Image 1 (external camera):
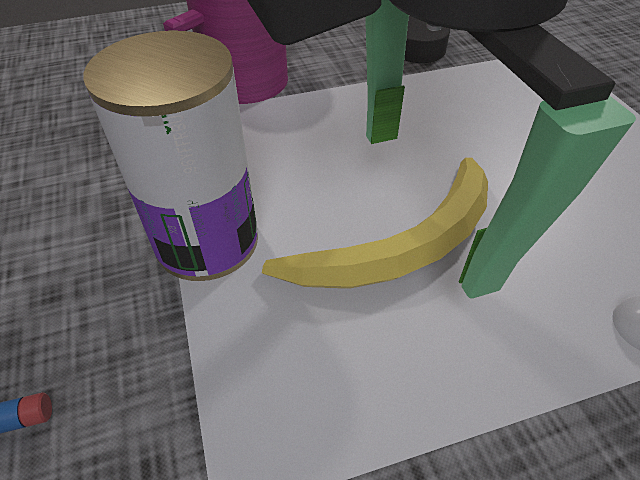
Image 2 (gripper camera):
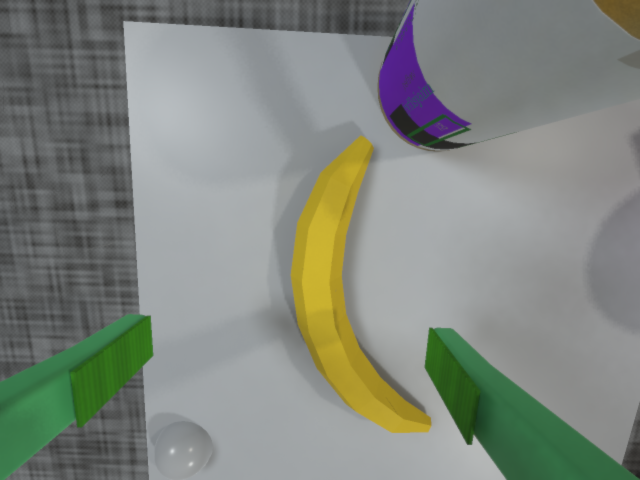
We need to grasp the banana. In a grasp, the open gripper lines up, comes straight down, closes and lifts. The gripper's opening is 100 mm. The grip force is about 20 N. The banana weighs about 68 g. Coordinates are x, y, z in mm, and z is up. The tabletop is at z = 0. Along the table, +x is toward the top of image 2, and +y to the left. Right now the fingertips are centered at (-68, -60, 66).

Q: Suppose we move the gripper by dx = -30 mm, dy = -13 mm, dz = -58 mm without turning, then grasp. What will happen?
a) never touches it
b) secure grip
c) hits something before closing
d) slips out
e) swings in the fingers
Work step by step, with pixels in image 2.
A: Open fingertips: (236, 334) and (411, 342)
Their height above the table: 8 mm
Way in: clear.
The fingers overlap it by 16 mm from their tips.
Width at the pads: 35 mm
Once gripped, the pads press on it head-on.
Weight: about 68 g
Center of mass: (341, 313), 18 mm horizontally from the middle of where it's gripped
The pads can hold that.
Answer: b

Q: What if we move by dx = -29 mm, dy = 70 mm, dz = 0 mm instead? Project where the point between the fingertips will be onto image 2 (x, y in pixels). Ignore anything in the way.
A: (108, 410)

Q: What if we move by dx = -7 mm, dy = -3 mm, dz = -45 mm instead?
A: (306, 308)
